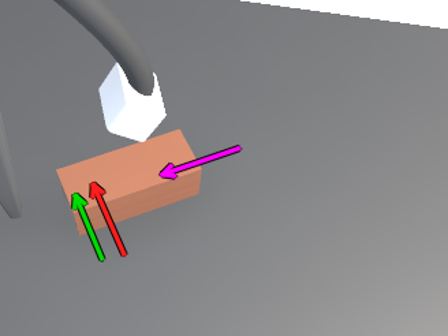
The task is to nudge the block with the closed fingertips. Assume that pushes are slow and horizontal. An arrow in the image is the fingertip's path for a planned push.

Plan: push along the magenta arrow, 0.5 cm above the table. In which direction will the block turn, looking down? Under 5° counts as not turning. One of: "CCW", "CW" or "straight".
straight
